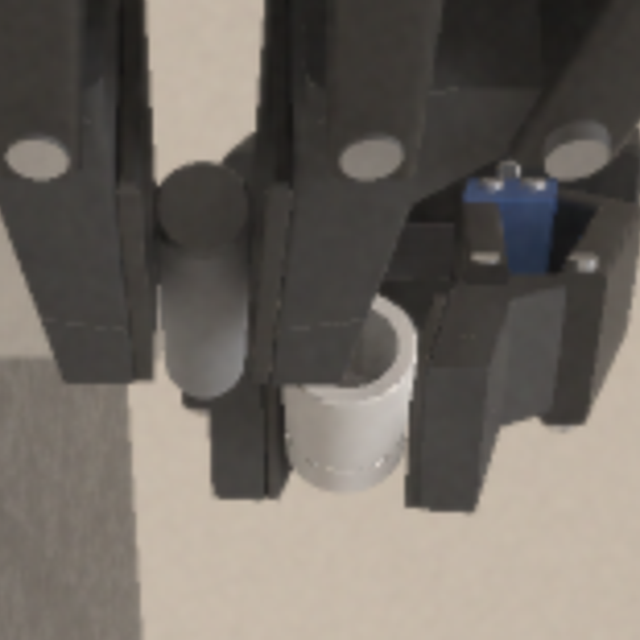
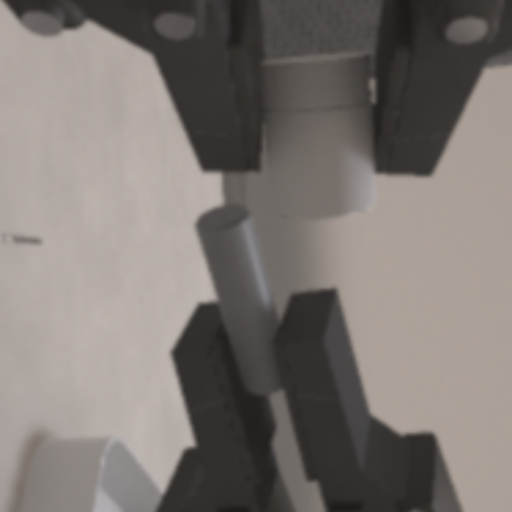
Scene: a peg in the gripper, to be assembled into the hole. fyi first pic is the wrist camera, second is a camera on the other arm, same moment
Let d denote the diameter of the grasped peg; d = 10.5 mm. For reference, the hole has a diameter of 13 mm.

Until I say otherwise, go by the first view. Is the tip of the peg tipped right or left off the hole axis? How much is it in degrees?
4° left
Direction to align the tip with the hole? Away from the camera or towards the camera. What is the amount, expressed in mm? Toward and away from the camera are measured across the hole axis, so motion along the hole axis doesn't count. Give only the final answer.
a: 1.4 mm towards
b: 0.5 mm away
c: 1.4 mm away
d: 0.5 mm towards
c
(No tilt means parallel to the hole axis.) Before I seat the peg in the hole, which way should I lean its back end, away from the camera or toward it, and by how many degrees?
Away from the camera, by 12 degrees.
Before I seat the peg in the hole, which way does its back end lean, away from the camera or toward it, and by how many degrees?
Toward the camera, by 12 degrees.
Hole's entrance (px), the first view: (349,346)
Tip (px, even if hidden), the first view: (204,361)
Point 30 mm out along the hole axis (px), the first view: (356,178)
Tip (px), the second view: (221,215)
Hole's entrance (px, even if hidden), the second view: (324,207)
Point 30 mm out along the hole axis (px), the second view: (335,365)
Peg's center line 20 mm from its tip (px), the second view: (248,308)
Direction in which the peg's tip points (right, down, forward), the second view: [-0.20, -0.79, -0.58]
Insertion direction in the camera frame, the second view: [-0.08, -0.90, -0.42]
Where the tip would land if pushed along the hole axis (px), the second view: (220,209)
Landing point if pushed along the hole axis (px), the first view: (205,366)
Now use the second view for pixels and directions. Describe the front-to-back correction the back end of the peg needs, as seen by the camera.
Leaning toward the camera
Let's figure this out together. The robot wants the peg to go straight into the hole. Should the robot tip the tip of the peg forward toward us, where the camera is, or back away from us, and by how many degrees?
Back away from us, 10 degrees.
